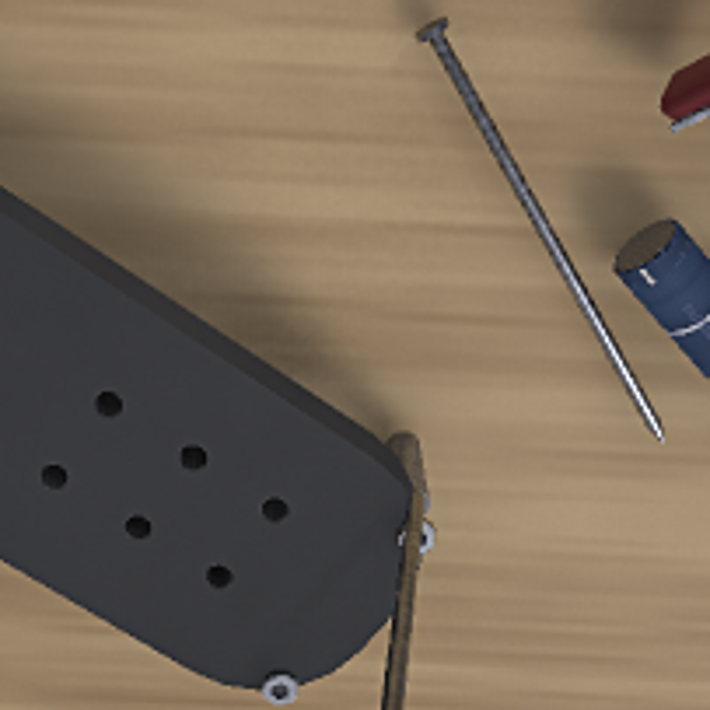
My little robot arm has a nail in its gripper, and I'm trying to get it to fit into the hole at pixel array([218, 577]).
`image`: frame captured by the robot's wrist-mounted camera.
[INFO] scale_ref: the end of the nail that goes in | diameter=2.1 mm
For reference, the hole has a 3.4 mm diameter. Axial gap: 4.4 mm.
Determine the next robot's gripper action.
Tilt the nail's rear end 8° to the right, pivoting on its tip. Move the nail 26 mm to the left and 16 mm away from the viewer. Then guide it straight in.
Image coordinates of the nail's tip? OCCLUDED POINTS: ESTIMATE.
(418, 488)
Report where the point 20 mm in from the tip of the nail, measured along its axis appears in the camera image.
(407, 581)
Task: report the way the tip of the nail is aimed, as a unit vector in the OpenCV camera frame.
[0.14, -0.39, 0.91]
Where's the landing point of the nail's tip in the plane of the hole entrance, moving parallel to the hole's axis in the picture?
(415, 471)
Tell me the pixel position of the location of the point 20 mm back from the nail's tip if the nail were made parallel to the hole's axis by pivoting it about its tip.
(433, 581)
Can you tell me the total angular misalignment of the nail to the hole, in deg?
8°
